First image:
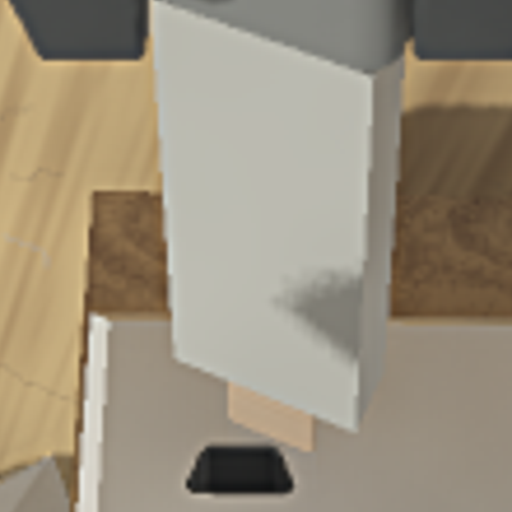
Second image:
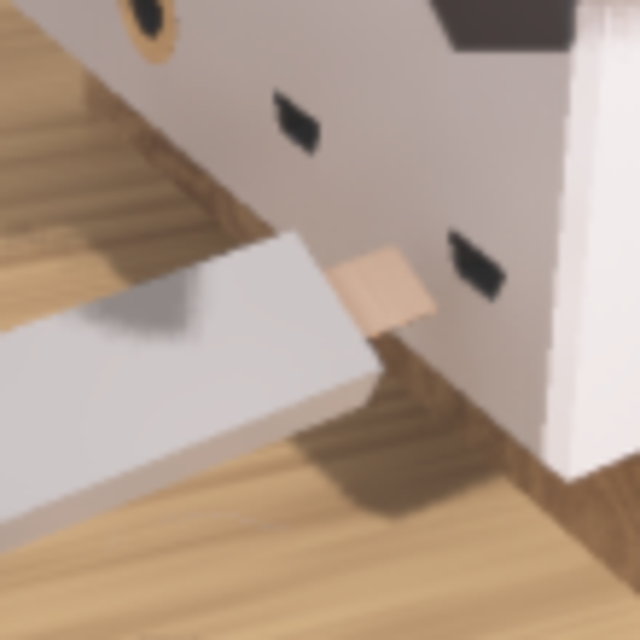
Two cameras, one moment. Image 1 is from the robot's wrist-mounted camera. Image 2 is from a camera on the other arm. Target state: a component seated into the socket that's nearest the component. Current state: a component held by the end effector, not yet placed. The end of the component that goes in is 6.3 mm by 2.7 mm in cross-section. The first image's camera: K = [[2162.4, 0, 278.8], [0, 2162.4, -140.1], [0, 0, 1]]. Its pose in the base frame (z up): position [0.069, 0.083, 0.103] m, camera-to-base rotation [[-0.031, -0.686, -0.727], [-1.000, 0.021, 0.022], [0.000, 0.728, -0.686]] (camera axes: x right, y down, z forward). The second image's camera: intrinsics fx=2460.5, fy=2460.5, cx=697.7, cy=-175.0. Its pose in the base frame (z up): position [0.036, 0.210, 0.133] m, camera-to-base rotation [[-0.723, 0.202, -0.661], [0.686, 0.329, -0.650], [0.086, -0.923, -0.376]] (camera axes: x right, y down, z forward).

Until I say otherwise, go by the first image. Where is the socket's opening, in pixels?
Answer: [240, 469]

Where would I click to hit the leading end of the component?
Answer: [278, 421]

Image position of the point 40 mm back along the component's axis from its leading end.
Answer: [278, 52]

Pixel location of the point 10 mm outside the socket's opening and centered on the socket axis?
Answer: [242, 395]

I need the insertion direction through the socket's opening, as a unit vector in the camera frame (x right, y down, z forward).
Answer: [-0.03, 0.69, 0.73]

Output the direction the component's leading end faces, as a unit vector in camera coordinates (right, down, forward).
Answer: [0.00, 0.69, 0.73]

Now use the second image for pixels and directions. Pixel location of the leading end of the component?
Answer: [410, 285]

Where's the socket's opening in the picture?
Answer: [475, 268]

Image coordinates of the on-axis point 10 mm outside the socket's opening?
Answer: [362, 308]

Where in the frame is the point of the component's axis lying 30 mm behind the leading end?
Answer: [44, 425]

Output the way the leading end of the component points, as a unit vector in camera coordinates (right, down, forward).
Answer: [0.74, -0.19, 0.64]

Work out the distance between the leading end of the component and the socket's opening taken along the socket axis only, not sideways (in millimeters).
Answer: 4 mm

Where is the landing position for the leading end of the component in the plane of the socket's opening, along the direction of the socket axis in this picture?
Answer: [455, 269]

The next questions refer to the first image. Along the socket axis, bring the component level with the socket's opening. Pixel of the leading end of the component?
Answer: [277, 450]

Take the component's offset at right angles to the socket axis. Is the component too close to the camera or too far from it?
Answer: Too far

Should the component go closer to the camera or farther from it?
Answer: Closer

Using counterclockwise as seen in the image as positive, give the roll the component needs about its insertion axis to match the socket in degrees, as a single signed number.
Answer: 24.5

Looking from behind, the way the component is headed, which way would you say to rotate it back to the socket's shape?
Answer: Counterclockwise.

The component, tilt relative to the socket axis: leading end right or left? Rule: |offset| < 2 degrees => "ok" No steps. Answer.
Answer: ok

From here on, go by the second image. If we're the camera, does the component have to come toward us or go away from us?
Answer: toward us

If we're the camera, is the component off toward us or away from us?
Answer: away from us

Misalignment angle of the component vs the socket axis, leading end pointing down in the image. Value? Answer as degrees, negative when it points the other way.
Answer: -1.1
